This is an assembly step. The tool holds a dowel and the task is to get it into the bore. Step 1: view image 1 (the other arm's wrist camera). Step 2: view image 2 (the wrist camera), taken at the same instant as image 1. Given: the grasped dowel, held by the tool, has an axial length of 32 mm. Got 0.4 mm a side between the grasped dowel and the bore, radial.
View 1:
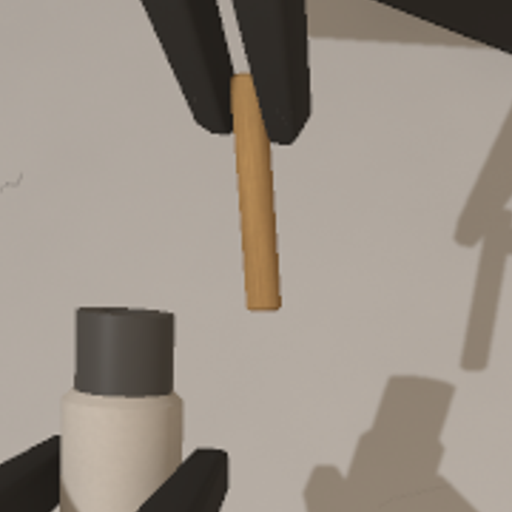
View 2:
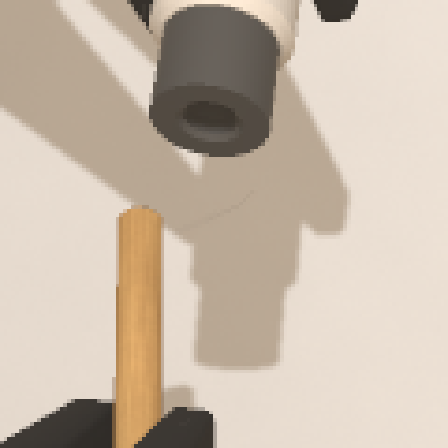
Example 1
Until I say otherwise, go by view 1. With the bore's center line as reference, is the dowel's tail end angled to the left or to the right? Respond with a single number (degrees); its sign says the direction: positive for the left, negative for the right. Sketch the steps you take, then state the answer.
Tip at (264, 311)
30 mm back along its center line: (249, 91)
If it were straight, that would be at (274, 91)
The difference has a component of 25.1 px to the left
At about 7.48 px/mm, that's 25.1 / 7.48 = 3.4 mm
Its tail end leans asin(3.4 / 30) = 7° that way, so its tip points to the right
=> 7

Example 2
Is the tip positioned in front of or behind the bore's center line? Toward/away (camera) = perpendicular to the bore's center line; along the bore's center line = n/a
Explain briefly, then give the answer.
View 1: tip at (264, 311), bore at (126, 311)
View 2: tip at (140, 215), bore at (210, 121)
Let g be the gap along the axis, d the offset away from view 1's camera, and s the offset to the right in view 1
s ≈ 18.0 mm
In view 1 it looks 1.1 mm out along the axis: 1.0 g + 0.09 d - 0.01 s = 1.1
In view 2 it looks -6.0 mm across the axis (right is positive): 0.7 d - 0.72 s = -6.0
Solving: g = 0.4 mm, d = 9.9 mm
=> behind

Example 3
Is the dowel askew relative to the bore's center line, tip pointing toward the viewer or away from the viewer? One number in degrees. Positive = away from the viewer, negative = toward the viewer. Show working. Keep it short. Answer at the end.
If it were straight, the dowel would be seen about 85° from end-on
It's seen about 89° from end-on
Its tail end leans 89 - 85 = 4° away from the viewer, so its tip points toward the viewer
=> -4
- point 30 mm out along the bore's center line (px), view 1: (132, 70)
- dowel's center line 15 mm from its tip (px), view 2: (139, 331)
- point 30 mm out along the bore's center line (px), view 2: (172, 380)
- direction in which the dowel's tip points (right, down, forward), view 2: [-0.12, -0.88, 0.45]
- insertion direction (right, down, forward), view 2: [0.01, -0.89, 0.46]
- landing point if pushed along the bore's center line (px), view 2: (141, 213)
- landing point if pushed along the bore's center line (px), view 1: (264, 313)

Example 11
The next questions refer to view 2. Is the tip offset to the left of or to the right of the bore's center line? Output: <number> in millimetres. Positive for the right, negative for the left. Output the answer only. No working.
-5.6
